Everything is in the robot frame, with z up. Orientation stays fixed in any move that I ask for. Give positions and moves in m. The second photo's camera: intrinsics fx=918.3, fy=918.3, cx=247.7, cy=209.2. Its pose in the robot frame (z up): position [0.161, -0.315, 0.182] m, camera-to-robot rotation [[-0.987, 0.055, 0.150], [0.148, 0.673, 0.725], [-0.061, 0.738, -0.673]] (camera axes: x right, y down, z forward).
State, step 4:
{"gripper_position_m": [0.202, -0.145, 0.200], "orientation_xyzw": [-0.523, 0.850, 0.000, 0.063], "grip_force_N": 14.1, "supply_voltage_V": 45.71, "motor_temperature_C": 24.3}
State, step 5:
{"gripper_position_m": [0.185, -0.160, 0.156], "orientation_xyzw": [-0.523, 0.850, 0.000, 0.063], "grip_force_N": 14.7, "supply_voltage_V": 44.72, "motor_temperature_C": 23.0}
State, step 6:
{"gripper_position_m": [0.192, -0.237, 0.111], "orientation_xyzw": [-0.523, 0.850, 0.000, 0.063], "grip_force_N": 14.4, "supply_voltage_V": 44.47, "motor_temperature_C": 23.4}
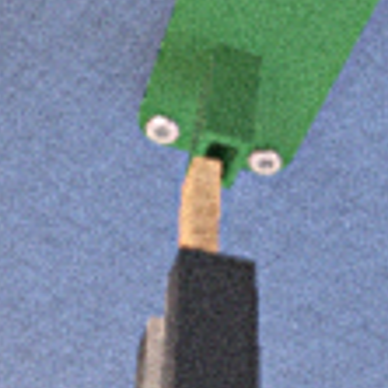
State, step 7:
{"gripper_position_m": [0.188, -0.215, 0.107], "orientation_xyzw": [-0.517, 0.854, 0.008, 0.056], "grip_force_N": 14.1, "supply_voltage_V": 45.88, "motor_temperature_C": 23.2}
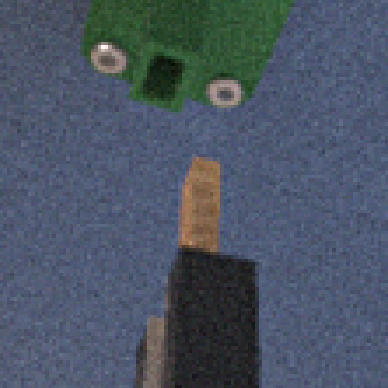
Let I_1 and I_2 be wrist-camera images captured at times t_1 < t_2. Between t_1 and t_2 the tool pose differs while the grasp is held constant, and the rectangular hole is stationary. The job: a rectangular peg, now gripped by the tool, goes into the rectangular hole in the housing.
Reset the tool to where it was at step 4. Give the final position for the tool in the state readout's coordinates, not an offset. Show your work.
Now at [0.188, -0.215, 0.107]
Move by [0.014, 0.070, 0.093]
x: 0.188 + 0.014 = 0.202
y: -0.215 + 0.070 = -0.145
z: 0.107 + 0.093 = 0.200
So: [0.202, -0.145, 0.200]
